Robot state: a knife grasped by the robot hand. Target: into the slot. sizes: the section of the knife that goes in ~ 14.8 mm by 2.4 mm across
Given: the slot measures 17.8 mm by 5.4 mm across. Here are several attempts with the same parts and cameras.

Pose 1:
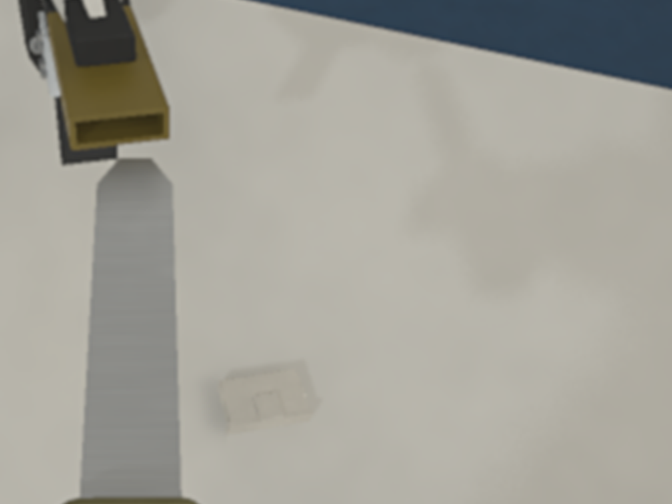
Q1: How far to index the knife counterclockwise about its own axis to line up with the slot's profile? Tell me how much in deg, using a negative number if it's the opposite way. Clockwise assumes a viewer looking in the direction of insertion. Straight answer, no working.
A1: 0
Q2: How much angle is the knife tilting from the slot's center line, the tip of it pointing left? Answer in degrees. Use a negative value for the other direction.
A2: -12
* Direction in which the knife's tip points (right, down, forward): [-0.02, -0.75, 0.67]
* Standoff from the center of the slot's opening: 2 mm

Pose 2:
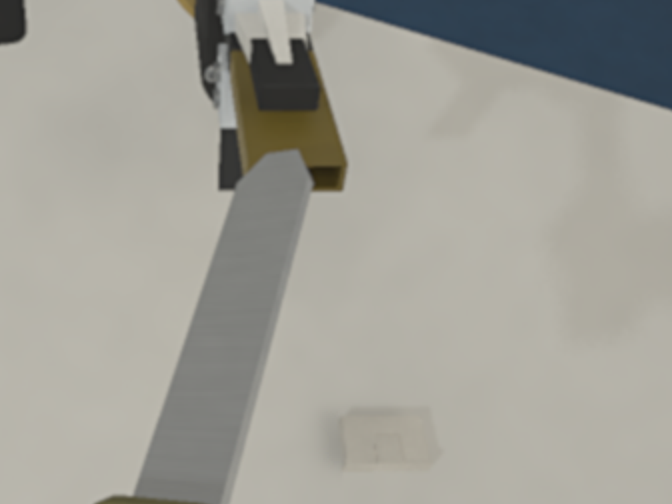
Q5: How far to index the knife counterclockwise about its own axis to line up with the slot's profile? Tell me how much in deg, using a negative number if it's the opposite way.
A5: -27
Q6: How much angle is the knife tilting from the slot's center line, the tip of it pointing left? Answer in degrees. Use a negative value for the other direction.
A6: -20
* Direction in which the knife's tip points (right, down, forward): [0.29, -0.75, 0.59]
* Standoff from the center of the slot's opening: 3 mm

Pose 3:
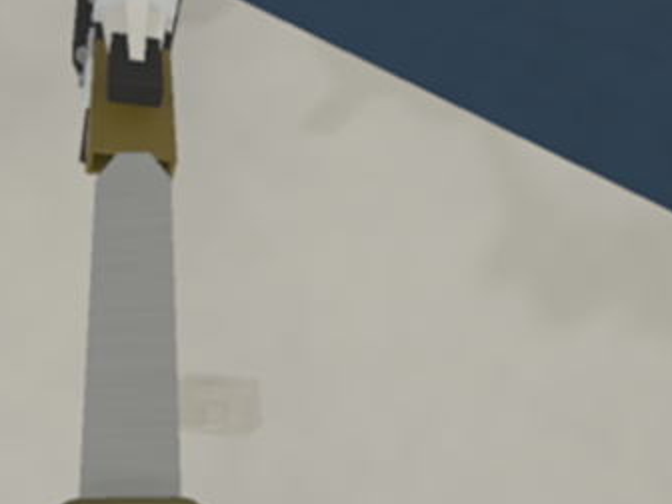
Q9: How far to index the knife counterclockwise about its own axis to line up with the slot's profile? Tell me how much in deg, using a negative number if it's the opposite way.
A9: -10
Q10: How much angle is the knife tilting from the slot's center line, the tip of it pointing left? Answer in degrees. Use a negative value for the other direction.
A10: 0
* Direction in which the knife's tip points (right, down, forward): [-0.02, -0.76, 0.65]
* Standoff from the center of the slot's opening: 16 mm

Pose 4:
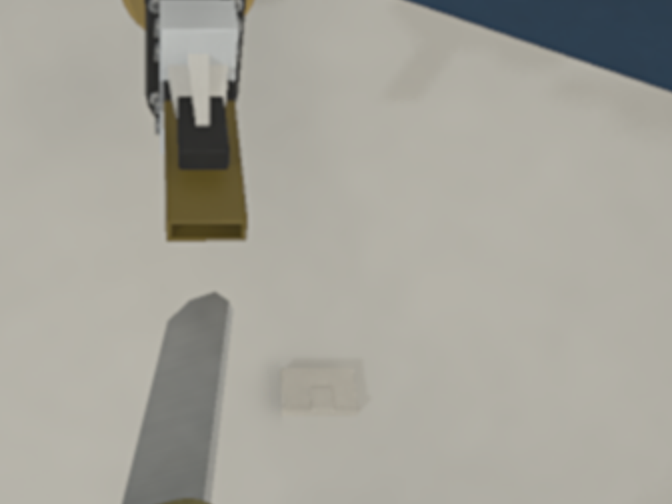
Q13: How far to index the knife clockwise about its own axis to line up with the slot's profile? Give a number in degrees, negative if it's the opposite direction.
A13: 26
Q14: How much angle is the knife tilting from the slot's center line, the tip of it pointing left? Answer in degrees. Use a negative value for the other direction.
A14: -7
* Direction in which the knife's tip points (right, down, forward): [0.12, -0.41, 0.90]
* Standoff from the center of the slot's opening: 22 mm
